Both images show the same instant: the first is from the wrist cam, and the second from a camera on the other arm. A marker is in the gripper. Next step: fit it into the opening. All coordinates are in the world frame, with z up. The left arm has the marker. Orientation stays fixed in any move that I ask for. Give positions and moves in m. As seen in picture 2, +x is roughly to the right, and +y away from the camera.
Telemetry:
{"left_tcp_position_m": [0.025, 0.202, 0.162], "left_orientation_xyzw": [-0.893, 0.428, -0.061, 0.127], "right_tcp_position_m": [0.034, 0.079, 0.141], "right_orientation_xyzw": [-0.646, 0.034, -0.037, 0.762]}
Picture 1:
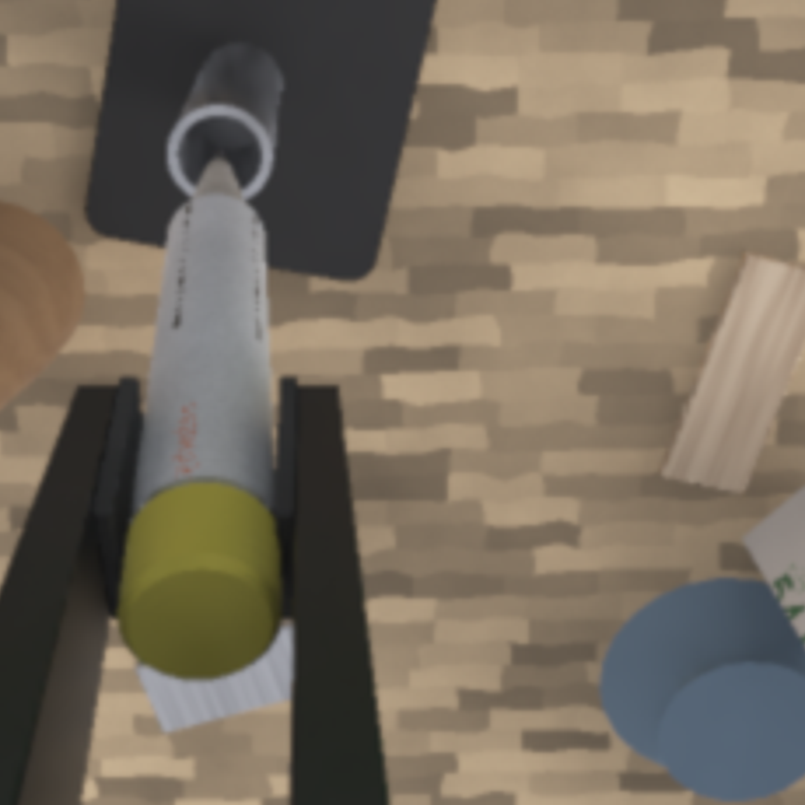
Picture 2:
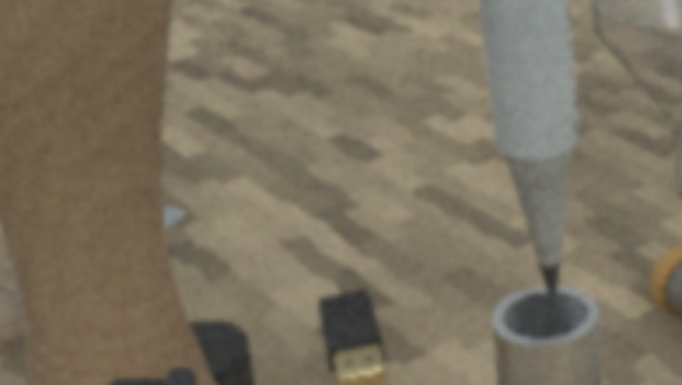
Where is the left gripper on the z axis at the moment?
0.162
